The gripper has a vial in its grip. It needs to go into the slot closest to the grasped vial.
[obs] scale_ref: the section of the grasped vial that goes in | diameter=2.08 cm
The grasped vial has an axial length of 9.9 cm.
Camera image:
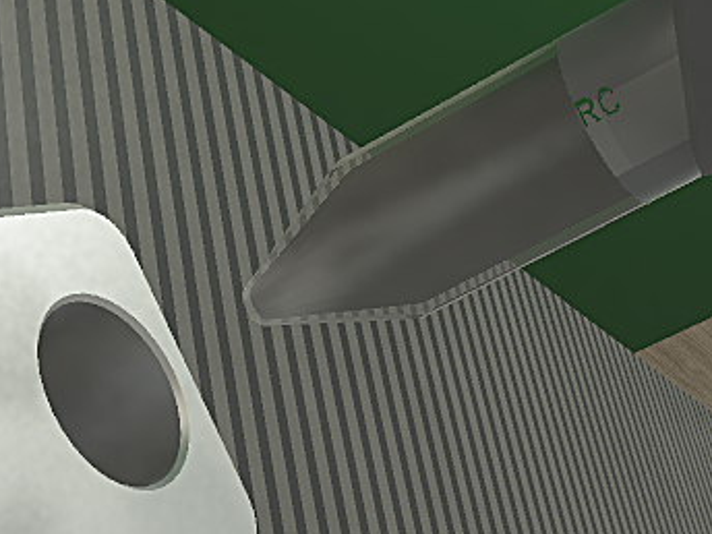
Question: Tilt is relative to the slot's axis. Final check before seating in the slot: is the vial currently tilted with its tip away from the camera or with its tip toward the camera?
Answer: It is tilted with its tip 1.6° away from the camera.

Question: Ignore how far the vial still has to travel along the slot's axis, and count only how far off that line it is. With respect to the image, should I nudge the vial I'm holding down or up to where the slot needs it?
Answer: down

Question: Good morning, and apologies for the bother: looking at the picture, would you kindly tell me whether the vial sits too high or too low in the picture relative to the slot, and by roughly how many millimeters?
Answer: Too high, by 1.5 mm

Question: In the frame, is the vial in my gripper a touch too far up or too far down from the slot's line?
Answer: up

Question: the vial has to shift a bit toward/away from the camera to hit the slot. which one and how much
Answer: toward, 1.7 mm

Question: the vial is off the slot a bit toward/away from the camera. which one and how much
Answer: away, 1.7 mm

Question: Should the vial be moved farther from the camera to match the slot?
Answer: No
